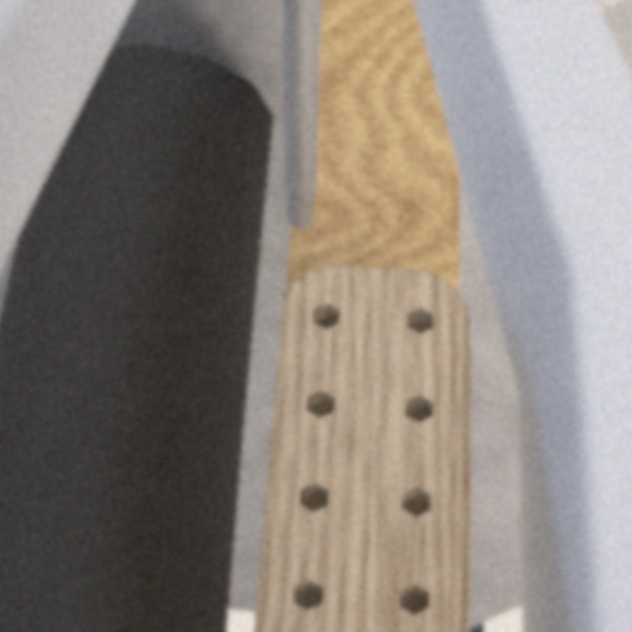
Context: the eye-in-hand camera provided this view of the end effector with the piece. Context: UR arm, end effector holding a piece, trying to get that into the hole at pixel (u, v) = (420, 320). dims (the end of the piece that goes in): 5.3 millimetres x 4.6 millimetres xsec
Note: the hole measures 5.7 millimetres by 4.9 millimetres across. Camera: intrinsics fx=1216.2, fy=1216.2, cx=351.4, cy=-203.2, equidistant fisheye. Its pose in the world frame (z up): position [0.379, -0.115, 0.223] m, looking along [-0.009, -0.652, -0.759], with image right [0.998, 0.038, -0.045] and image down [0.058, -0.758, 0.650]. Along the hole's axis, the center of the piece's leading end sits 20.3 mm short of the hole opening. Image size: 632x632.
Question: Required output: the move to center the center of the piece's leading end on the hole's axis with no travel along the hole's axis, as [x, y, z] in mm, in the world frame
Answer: [23.0, 0.0, 9.8]
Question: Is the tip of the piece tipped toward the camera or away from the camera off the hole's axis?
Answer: away
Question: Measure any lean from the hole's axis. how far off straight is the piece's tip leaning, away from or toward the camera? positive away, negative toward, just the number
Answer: +6°
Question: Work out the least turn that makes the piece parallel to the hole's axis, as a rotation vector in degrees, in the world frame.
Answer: [-6, 0, 0]
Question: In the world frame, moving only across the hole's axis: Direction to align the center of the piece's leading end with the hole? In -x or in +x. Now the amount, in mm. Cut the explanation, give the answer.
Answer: 23.0 mm +x
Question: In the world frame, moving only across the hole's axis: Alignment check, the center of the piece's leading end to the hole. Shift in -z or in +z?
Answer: +z
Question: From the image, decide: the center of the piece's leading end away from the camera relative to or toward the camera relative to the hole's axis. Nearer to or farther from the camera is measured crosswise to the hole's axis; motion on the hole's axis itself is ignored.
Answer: away
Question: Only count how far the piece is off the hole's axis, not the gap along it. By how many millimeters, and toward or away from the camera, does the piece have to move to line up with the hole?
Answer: 8.7 mm toward the camera.
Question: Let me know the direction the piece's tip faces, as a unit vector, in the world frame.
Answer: [0.00, -1.00, -0.10]
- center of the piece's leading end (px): (301, 217)
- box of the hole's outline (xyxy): [407, 308, 433, 333]
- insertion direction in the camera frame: [-0.04, 0.76, 0.65]
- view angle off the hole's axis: 25 deg
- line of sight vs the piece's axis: 24 deg
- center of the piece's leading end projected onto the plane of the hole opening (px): (300, 268)
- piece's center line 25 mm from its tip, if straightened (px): (301, 141)
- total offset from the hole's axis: 25.0 mm
